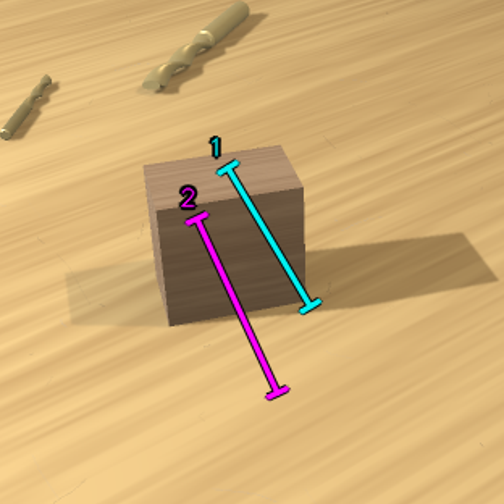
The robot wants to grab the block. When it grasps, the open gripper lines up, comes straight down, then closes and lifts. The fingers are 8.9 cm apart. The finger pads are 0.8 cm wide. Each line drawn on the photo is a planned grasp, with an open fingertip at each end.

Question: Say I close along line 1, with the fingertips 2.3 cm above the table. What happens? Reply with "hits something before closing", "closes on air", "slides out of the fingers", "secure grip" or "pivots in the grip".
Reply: secure grip
